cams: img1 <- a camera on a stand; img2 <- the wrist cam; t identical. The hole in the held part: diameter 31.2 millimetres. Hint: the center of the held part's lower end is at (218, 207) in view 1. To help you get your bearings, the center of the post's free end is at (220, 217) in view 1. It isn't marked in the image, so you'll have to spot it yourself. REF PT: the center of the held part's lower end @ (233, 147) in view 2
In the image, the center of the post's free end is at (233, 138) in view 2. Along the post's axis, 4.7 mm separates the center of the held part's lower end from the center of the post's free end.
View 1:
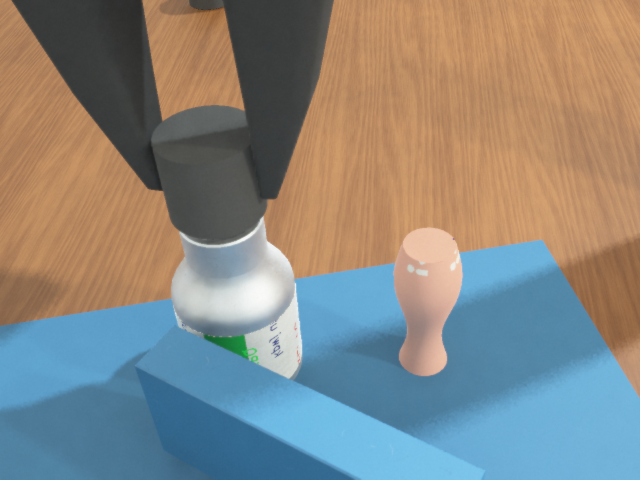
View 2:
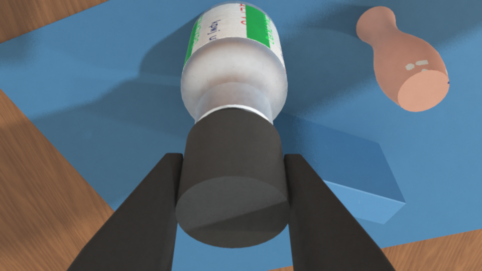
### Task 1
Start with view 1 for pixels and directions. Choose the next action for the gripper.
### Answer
It's lined up and straight, so slide it straight on.
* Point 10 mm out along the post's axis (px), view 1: (216, 195)
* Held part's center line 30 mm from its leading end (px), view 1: (205, 135)
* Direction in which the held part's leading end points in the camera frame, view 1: [0.05, 0.75, 0.66]
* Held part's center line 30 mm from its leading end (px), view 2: (233, 213)
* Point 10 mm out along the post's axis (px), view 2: (233, 157)
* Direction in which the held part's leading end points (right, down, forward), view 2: [-0.01, -0.64, 0.76]
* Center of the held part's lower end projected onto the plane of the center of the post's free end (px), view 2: (233, 138)
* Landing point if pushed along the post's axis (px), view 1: (220, 217)

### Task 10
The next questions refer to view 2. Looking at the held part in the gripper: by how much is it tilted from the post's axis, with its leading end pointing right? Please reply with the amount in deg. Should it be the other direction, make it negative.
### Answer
0.0
